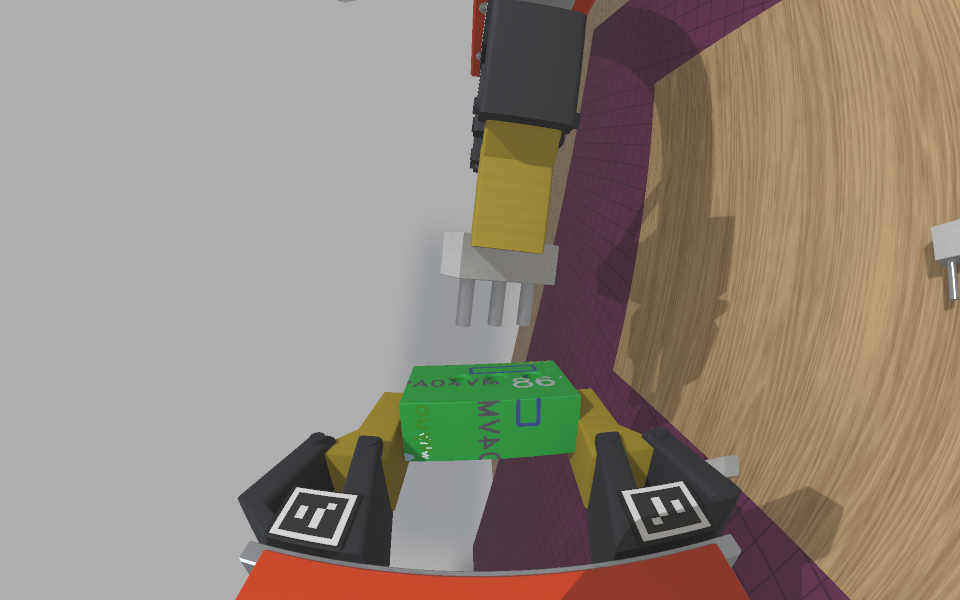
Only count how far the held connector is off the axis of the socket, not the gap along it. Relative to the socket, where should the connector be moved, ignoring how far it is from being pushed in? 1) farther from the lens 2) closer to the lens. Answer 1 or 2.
2
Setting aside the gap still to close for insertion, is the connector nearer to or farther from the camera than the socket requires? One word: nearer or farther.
farther
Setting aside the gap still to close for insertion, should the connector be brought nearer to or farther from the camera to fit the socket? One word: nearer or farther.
nearer
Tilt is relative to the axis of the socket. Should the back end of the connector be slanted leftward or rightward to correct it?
It should be slanted leftward.
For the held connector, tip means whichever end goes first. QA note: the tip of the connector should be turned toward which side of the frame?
Right
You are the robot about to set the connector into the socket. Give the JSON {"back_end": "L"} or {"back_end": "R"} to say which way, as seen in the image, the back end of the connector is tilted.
{"back_end": "R"}
